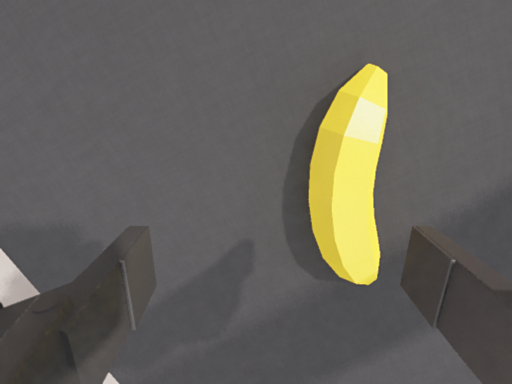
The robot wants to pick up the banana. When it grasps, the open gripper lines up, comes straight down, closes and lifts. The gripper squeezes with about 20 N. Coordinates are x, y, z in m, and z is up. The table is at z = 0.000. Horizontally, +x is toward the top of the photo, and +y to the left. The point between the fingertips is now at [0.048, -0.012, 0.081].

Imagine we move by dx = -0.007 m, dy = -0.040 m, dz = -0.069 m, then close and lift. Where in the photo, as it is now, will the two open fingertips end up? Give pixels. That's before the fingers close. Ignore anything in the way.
[264, 199] and [412, 199]

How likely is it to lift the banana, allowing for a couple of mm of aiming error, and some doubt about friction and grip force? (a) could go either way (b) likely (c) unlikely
b

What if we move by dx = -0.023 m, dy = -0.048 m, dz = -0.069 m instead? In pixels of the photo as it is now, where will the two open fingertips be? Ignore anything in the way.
[277, 225] and [421, 225]
